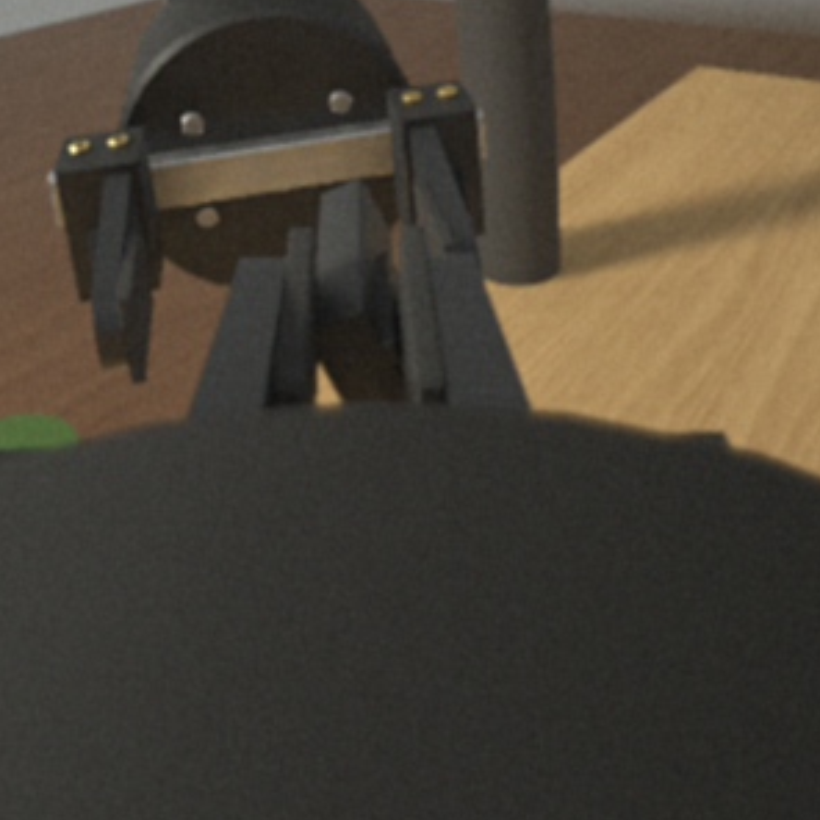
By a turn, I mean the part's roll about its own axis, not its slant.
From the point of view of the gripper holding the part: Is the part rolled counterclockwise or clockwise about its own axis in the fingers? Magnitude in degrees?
Counterclockwise, 25.5°
